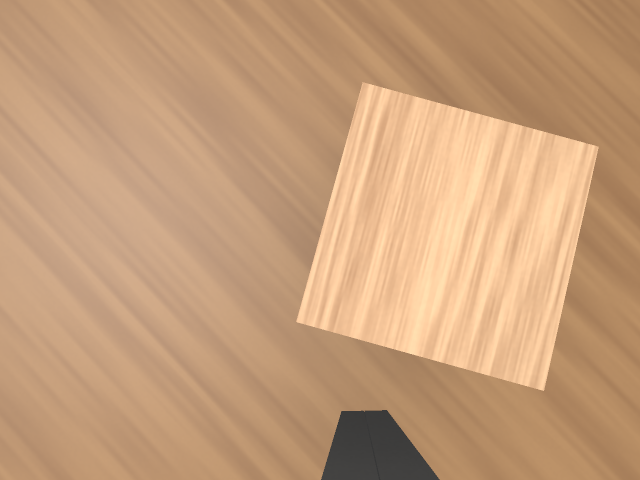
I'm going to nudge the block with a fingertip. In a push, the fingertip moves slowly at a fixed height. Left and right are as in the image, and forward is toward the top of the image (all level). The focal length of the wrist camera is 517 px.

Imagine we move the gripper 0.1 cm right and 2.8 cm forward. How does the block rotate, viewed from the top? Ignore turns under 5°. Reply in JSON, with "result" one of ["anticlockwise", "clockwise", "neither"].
{"result": "clockwise"}
